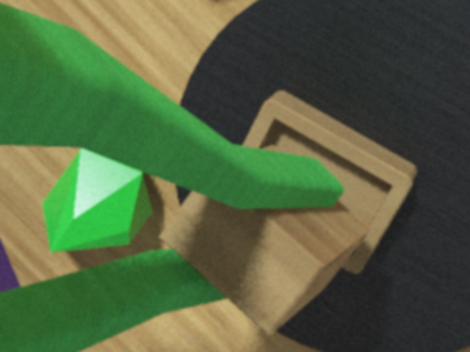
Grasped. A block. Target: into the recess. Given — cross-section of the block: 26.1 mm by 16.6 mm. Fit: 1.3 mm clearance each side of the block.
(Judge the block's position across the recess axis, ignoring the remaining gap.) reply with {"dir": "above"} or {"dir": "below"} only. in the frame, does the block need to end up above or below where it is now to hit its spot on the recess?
{"dir": "above"}
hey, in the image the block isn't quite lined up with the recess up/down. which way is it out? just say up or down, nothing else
down
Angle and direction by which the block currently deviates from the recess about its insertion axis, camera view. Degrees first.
7.7° clockwise
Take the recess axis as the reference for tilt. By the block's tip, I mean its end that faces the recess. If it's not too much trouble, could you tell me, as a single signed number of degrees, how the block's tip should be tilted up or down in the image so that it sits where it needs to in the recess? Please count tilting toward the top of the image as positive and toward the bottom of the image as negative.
+9.1°
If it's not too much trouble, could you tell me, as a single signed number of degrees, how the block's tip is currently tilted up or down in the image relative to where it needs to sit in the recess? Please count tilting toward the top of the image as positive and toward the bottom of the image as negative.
-9.1°
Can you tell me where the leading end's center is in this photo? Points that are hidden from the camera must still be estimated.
(299, 216)
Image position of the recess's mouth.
(313, 188)
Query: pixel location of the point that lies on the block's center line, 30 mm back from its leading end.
(240, 251)
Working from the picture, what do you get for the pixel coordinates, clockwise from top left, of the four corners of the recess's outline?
(274, 117), (393, 185), (351, 257), (236, 191)
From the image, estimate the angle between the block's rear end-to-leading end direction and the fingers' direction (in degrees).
14.9°
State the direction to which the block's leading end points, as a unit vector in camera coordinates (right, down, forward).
[0.29, -0.12, 0.95]
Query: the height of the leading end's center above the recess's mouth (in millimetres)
10.1 mm
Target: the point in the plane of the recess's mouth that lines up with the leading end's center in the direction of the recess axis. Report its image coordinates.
(310, 200)
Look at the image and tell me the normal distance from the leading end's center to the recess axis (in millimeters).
2.7 mm
